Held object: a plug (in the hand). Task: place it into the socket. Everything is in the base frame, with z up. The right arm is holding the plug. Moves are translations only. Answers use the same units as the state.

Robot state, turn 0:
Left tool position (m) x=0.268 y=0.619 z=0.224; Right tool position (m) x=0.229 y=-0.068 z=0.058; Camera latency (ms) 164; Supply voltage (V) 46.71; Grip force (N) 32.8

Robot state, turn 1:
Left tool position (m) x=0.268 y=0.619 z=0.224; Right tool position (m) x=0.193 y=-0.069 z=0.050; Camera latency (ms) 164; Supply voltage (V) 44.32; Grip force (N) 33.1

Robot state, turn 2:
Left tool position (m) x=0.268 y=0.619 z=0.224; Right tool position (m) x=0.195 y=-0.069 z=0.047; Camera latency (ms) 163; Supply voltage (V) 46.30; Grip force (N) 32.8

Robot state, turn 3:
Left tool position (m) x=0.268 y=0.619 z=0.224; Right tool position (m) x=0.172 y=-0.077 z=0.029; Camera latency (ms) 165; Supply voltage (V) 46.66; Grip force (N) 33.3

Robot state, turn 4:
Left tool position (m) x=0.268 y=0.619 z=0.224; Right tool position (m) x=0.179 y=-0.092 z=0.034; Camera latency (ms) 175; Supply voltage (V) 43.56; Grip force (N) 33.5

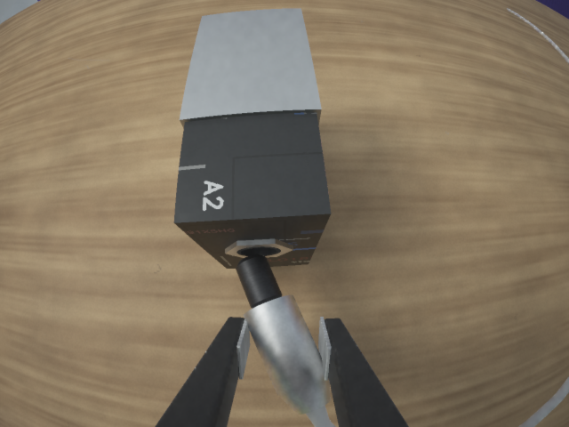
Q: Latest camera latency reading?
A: 175 ms

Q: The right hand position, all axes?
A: x=0.179 y=-0.092 z=0.034
